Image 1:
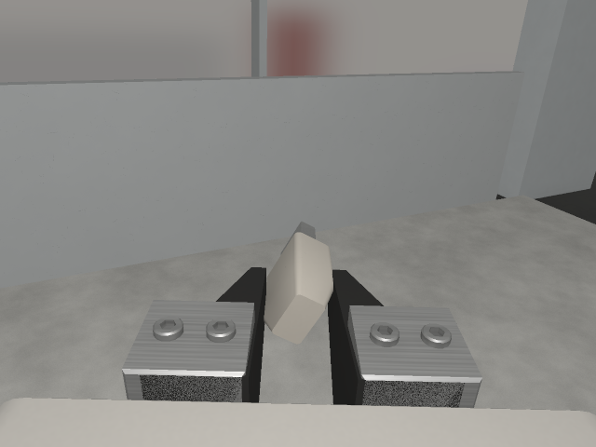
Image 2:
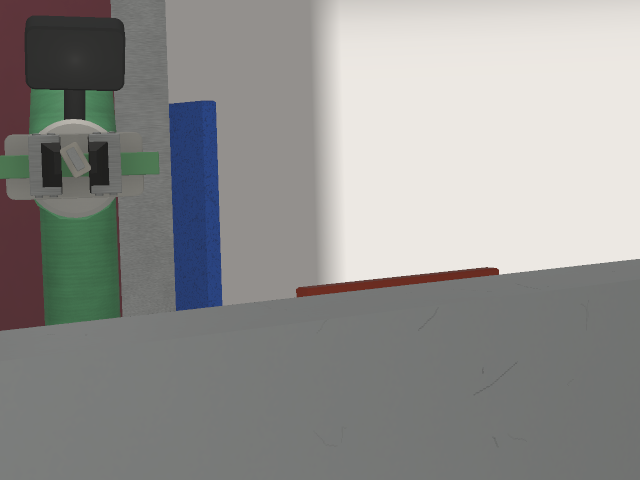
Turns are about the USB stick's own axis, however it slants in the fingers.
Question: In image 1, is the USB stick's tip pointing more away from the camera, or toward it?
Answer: Away

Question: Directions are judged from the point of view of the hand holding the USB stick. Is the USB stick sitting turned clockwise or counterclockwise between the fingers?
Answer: Clockwise
